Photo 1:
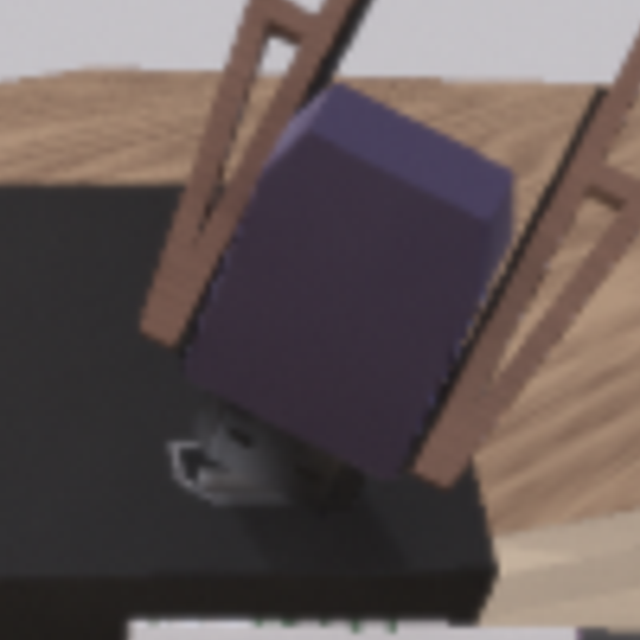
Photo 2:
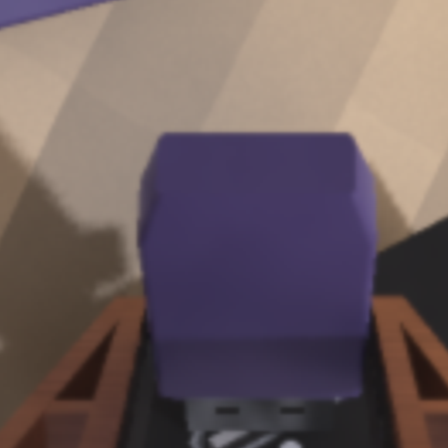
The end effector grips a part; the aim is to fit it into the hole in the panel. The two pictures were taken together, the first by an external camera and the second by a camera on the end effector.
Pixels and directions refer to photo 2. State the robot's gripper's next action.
Turn the part 33 degrees counterclockwise, as seen from its rear end. Then slide it straight in.
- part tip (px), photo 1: (272, 467)
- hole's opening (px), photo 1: (269, 470)
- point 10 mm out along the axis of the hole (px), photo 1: (297, 396)
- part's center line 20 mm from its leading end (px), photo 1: (339, 315)
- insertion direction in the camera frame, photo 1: [-0.22, 0.62, 0.76]
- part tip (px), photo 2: (260, 411)
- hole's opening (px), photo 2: (261, 413)
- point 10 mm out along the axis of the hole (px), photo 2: (264, 360)
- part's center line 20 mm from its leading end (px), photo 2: (258, 303)
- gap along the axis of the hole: 0.4 mm
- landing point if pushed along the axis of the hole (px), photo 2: (260, 413)
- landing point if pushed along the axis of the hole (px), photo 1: (271, 471)
